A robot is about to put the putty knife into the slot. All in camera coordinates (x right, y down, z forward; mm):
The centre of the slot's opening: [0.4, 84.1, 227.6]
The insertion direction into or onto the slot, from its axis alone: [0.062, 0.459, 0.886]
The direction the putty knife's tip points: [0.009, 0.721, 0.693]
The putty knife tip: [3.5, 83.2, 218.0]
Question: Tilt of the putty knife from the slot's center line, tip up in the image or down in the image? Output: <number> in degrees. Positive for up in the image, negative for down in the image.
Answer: -18.7
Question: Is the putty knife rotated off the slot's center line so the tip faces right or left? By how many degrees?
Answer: left, 2.8 degrees
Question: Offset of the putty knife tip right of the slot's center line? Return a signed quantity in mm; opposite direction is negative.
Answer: 4
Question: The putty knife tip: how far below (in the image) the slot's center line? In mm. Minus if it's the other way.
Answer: 4
